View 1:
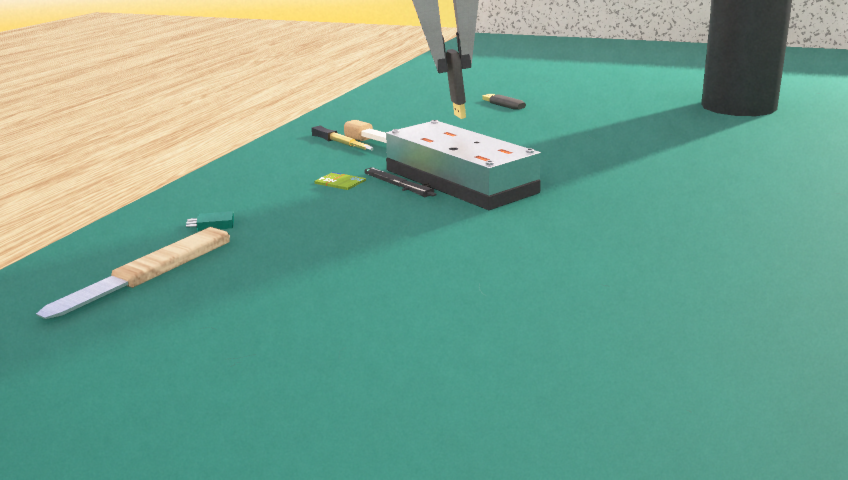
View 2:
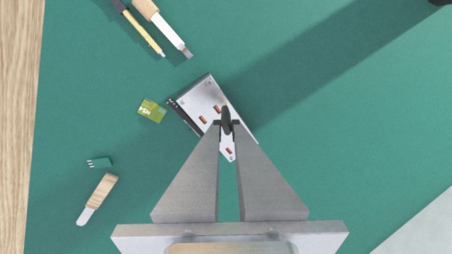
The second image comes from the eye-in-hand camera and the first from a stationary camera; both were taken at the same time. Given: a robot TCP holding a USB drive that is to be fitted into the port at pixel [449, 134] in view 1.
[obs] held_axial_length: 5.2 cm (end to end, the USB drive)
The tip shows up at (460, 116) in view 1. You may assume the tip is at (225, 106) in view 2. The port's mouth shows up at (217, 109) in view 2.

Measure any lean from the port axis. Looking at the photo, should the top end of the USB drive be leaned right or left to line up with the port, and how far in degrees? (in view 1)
Right, 7°
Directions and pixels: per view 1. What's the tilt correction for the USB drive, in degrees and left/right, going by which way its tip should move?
7° left
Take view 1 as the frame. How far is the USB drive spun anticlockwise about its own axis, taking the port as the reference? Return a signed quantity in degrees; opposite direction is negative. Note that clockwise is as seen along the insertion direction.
-15
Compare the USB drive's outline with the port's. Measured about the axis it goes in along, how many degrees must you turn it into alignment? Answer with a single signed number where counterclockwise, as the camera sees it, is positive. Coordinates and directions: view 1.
+15 degrees
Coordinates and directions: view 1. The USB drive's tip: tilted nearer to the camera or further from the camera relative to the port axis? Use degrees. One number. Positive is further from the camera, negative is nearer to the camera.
7
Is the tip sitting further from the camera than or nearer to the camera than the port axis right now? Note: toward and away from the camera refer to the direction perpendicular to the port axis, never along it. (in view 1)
Further
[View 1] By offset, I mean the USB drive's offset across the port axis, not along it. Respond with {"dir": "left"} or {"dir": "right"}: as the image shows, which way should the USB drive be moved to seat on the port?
{"dir": "left"}
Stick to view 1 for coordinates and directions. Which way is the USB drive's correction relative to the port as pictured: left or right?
Left
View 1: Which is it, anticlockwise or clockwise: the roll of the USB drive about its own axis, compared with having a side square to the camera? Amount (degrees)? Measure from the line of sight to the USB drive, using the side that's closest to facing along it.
Hard to tell from this view: probably between 6° anticlockwise and 37° anticlockwise. A closer look or another angle would help.
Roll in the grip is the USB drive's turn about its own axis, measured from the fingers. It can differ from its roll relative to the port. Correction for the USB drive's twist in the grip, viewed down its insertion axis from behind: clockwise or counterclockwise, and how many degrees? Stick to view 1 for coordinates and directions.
Clockwise 18°
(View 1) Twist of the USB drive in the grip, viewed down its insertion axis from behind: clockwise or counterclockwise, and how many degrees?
Counterclockwise 18°
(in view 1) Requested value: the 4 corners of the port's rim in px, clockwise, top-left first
(442, 133), (447, 131), (457, 135), (452, 136)
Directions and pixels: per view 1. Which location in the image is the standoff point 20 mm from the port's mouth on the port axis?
(449, 108)
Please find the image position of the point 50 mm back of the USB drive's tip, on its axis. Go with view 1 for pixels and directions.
(452, 54)
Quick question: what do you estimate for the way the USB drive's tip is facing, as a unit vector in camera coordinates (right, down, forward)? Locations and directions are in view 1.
[0.14, 0.85, 0.50]
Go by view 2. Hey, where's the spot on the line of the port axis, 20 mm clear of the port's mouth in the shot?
(219, 115)
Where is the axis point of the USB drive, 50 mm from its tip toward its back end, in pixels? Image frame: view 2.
(226, 129)
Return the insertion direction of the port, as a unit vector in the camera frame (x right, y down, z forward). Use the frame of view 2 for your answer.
[-0.15, -0.42, 0.90]
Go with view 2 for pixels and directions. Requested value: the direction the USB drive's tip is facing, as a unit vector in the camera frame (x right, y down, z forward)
[-0.01, -0.52, 0.86]
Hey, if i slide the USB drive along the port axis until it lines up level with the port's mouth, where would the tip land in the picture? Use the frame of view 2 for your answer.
(224, 103)
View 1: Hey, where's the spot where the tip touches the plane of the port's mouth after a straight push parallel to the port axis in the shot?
(460, 131)
